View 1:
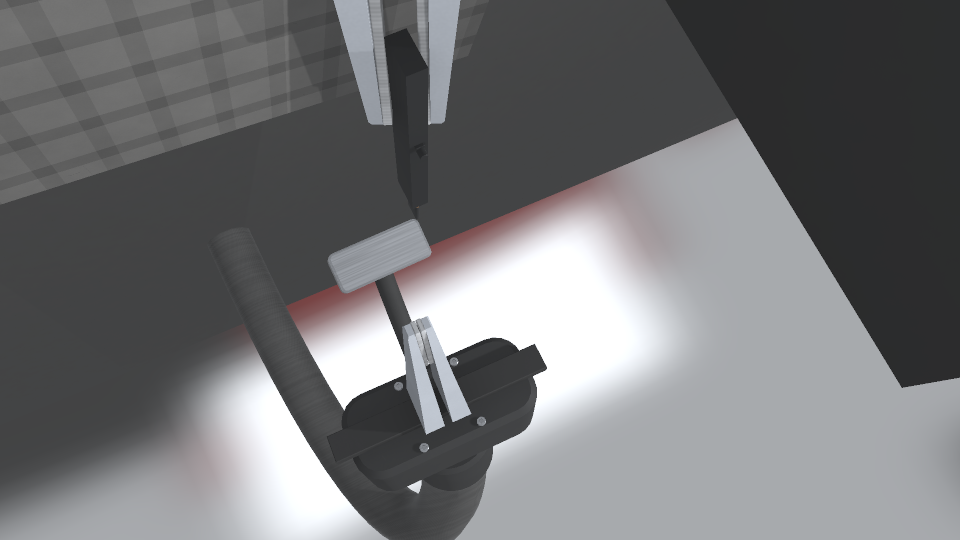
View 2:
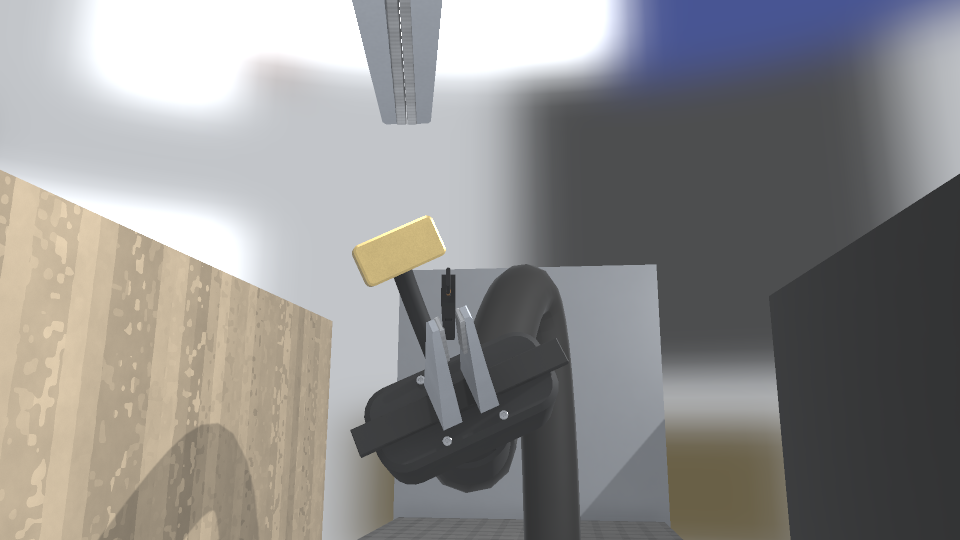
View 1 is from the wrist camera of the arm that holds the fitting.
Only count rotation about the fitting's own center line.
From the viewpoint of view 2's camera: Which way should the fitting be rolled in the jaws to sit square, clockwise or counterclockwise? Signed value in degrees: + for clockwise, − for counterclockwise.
-24
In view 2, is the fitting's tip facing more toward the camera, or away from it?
Toward
